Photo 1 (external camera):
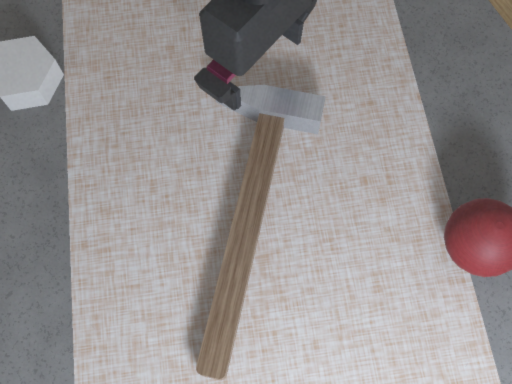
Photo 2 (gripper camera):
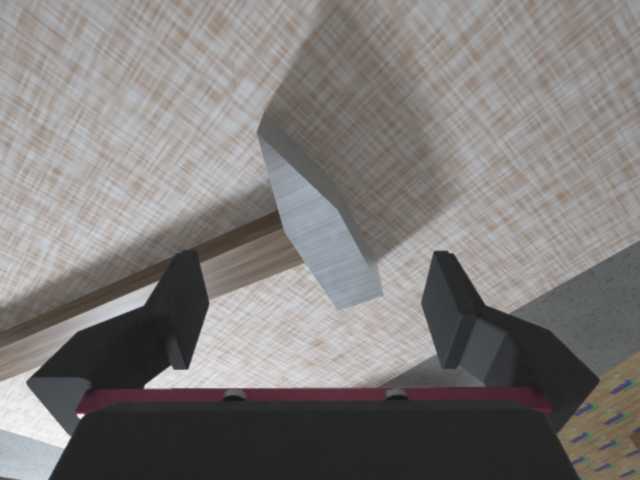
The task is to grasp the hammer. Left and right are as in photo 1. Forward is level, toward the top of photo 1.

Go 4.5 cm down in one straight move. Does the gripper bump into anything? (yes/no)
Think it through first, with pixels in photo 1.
Path of the gripper's tip: (258, 67) to (259, 93)
Height above the table: 7.1 cm to 2.6 cm
Nothing is in the way.
Answer: no
